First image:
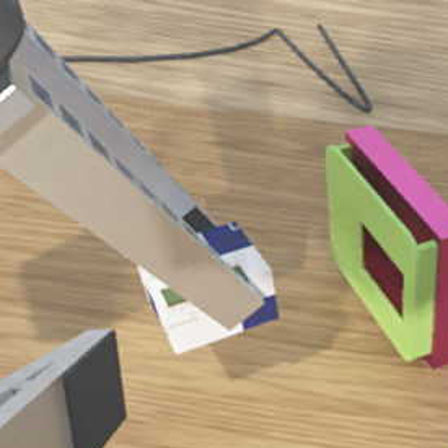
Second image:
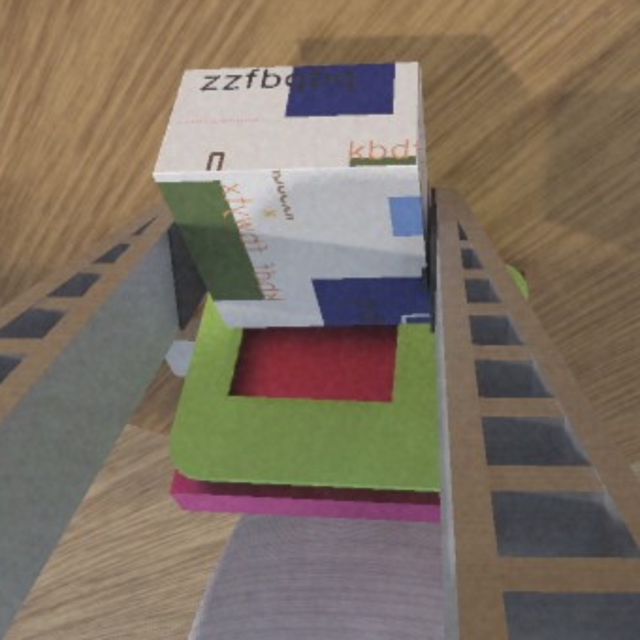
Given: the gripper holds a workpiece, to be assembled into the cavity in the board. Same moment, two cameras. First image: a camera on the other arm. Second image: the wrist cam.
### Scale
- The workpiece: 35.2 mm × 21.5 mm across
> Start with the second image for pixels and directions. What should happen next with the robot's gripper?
Twist the workpiece 3° clockwise, as seen from its tail end. Move the workpiece 6.6 mm left and 12.3 mm to the far side. Then guide it straight in.
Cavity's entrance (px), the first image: [379, 271]
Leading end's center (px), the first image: [257, 269]
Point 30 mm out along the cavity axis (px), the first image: [307, 293]
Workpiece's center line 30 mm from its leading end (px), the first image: [178, 294]
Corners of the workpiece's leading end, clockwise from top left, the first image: [235, 221], [271, 270], [279, 318], [245, 268]
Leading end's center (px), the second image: [333, 275]
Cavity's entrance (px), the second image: [316, 351]
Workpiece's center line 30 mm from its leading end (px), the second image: [304, 158]
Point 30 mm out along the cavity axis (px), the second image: [297, 277]
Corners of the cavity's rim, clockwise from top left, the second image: [246, 305], [399, 311], [391, 400], [226, 393]
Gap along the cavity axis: 45.0 mm
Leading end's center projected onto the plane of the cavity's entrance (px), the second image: [354, 390]
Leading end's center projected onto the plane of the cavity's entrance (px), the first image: [367, 237]
